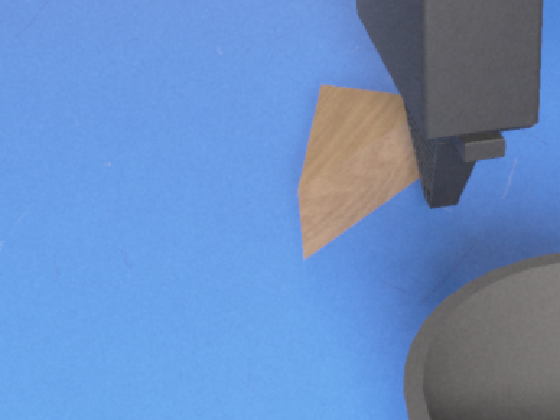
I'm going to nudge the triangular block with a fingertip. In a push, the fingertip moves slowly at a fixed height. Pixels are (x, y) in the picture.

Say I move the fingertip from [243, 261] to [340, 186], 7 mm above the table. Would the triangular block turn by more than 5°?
Yes
